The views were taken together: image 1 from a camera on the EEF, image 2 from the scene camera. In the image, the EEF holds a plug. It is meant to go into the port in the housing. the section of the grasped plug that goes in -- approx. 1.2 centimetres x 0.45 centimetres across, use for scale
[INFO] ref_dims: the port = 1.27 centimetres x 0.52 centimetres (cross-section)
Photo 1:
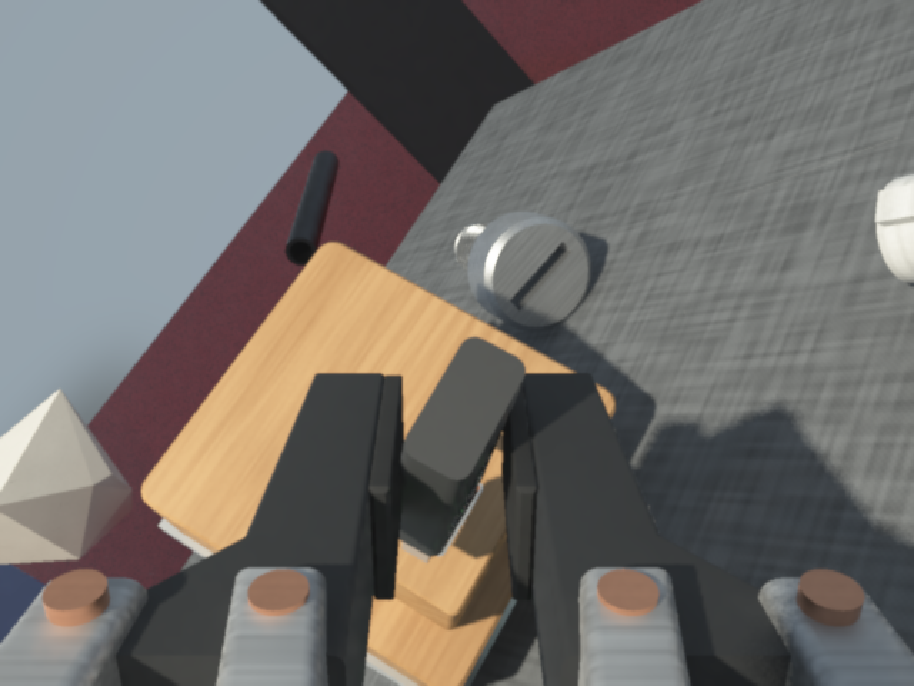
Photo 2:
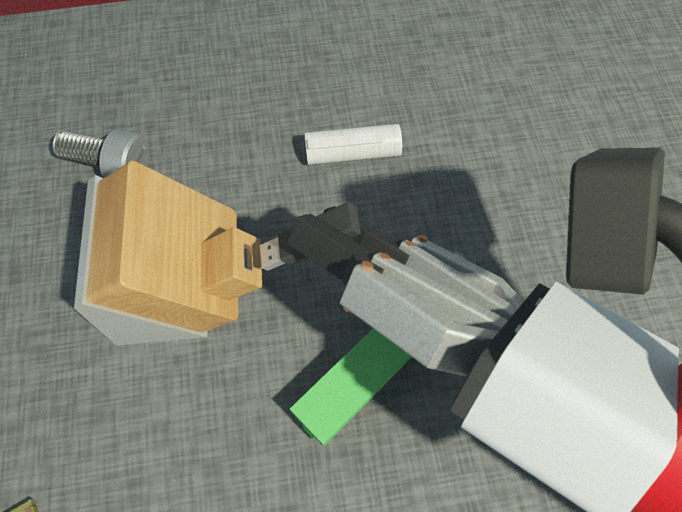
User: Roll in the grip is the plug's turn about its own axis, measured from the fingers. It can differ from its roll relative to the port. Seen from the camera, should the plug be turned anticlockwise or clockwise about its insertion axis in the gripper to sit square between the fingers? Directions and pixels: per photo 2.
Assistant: Anticlockwise
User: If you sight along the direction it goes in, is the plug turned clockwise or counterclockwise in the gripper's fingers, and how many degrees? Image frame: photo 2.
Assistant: Clockwise, 29 degrees
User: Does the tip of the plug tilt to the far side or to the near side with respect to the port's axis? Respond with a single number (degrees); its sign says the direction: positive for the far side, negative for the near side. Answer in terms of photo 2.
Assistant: -3
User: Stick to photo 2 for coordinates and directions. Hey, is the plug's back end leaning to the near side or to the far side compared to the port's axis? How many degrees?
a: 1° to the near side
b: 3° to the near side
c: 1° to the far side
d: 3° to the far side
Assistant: d
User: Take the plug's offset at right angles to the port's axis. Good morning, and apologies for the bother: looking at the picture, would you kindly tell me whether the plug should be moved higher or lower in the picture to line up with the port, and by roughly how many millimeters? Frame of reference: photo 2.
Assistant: Higher, by 3.4 mm
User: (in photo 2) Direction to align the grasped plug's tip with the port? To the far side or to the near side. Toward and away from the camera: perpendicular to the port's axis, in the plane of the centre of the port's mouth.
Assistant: Far side
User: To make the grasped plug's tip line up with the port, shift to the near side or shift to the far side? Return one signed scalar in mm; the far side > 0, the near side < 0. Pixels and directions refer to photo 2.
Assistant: +2.3
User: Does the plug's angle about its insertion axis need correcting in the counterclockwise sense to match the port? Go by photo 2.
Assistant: No.
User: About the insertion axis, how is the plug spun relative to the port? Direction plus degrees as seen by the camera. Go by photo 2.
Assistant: CCW 2°
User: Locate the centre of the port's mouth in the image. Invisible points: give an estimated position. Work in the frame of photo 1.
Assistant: (447, 511)
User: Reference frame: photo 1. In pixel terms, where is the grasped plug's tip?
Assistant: (434, 520)
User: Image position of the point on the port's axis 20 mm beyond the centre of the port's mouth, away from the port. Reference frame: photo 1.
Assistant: (450, 479)
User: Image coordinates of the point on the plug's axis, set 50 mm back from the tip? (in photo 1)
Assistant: (465, 408)
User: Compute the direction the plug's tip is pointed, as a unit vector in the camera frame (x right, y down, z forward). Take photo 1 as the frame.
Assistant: [-0.08, 0.40, 0.91]
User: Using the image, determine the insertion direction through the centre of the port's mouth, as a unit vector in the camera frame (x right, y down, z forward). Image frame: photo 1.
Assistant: [-0.03, 0.40, 0.92]
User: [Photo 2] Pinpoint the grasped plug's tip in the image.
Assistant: (263, 258)
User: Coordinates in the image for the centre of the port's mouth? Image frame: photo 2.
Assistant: (247, 257)
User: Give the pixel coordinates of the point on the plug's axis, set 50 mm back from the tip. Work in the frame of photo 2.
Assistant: (352, 218)
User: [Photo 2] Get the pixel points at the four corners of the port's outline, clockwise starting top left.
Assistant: (243, 243), (251, 246), (252, 270), (244, 267)
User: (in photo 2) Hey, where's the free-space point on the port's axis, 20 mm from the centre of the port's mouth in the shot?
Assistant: (279, 242)
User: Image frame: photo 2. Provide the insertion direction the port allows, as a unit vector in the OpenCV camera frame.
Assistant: [-0.80, 0.33, 0.50]
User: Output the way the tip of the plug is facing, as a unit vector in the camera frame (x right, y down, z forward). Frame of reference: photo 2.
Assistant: [-0.82, 0.34, 0.46]
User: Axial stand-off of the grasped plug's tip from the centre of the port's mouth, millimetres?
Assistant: 9.9 mm
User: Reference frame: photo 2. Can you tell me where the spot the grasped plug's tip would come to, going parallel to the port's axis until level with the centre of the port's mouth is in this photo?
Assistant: (248, 264)
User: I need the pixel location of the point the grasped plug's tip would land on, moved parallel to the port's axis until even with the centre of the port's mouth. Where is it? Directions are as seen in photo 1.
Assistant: (433, 534)
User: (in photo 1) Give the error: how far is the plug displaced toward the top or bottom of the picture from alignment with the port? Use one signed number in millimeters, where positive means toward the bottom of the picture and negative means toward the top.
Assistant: +3.5 mm
